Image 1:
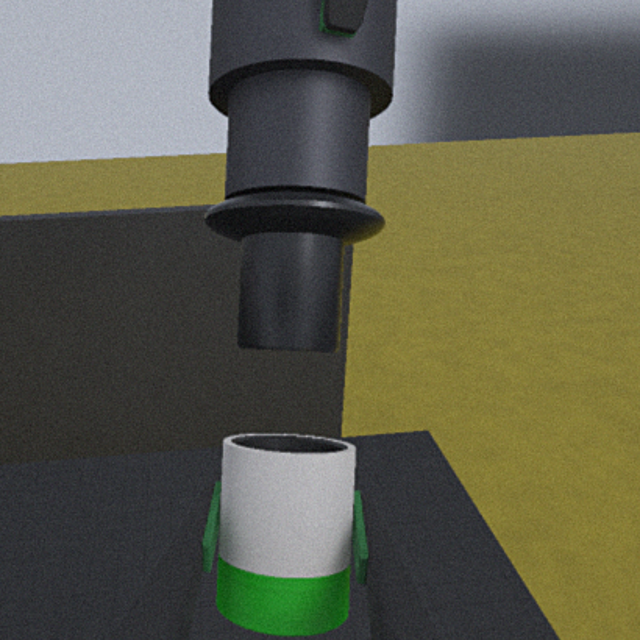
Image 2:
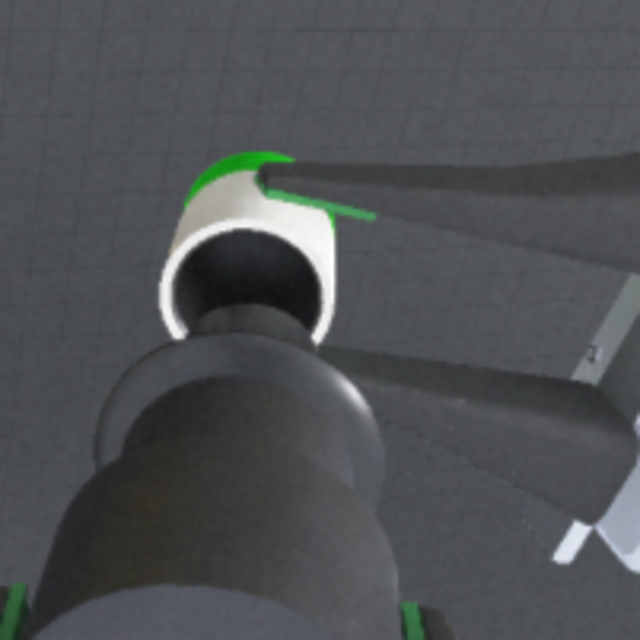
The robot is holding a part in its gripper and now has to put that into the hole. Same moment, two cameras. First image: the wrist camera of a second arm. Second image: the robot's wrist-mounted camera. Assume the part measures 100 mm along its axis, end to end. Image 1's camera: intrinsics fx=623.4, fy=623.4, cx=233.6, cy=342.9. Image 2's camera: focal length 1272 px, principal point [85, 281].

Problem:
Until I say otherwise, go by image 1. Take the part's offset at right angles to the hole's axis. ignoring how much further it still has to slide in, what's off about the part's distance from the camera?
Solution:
it's too close

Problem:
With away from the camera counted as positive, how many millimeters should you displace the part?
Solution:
2.9 mm

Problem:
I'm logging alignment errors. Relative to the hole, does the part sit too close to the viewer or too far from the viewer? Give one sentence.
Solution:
It sits too close to the viewer.

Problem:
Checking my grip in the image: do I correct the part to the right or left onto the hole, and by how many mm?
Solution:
Right, 1.5 mm

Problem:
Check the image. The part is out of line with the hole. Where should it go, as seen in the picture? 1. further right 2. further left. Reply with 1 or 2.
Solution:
1

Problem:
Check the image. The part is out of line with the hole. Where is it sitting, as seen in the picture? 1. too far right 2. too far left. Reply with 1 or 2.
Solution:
2
